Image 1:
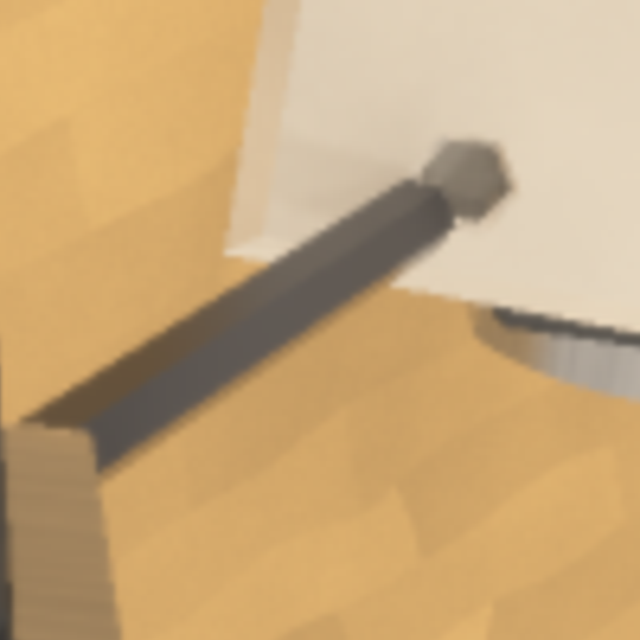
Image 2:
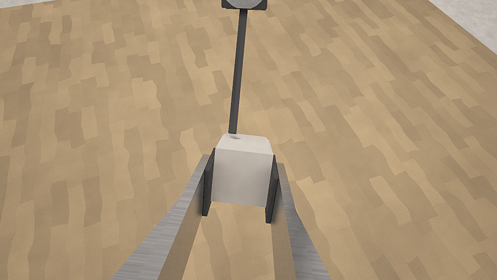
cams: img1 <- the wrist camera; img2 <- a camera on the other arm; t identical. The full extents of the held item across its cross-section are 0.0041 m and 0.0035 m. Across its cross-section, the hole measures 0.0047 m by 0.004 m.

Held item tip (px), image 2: (232, 133)
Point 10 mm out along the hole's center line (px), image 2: (238, 114)
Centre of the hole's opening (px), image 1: (464, 183)
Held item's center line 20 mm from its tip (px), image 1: (267, 316)
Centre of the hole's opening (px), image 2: (235, 137)
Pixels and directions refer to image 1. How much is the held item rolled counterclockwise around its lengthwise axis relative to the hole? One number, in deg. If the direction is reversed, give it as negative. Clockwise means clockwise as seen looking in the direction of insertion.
0
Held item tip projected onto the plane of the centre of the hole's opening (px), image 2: (232, 136)
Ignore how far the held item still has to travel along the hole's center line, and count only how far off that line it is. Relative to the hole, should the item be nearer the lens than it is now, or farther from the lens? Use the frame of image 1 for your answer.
Nearer
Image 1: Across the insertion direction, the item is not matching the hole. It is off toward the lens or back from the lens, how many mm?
Back from the lens, 1.9 mm.
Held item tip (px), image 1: (420, 215)
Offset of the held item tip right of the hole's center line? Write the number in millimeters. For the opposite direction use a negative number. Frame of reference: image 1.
-1.7
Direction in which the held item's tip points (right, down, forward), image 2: [-0.09, 0.99, -0.05]
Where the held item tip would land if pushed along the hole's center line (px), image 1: (422, 208)
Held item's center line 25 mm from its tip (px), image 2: (237, 77)
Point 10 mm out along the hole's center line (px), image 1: (450, 236)
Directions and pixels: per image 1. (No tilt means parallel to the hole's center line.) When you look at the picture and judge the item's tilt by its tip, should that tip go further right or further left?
The tip should go further left.
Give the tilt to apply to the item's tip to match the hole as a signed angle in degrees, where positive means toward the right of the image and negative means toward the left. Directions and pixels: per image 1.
-15°
